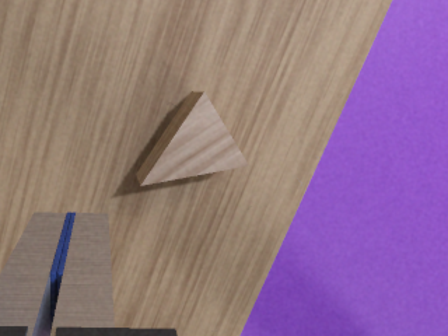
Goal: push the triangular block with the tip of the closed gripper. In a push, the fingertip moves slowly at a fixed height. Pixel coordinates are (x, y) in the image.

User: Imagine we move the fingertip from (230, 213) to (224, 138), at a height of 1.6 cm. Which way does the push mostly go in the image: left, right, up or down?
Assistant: up

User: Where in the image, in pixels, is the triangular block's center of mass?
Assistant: (191, 145)

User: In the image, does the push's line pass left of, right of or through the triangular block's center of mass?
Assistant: Right of it

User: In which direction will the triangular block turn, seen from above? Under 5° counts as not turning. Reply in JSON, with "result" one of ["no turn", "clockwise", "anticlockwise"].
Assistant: {"result": "anticlockwise"}
